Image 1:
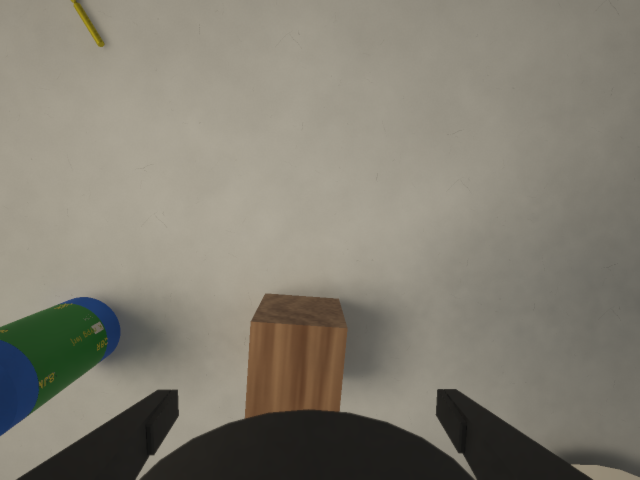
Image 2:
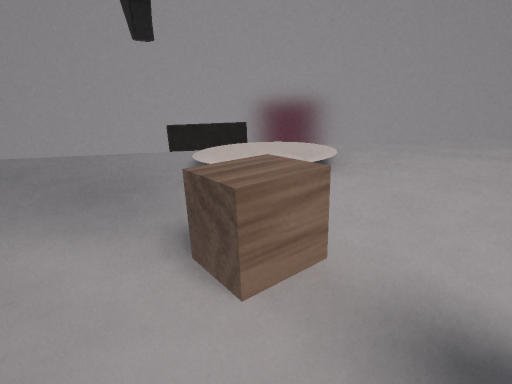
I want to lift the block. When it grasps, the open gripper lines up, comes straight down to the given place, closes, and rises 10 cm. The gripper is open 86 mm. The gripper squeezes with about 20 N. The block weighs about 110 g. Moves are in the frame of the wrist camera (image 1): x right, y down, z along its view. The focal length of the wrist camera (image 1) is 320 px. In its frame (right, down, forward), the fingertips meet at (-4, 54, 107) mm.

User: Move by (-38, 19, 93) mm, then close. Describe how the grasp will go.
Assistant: A finger hits the block on the way in.

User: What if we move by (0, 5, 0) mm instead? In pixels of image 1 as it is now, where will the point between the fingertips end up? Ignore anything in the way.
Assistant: (308, 416)

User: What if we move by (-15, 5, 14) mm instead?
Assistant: (271, 395)

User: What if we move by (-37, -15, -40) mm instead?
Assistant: (124, 425)
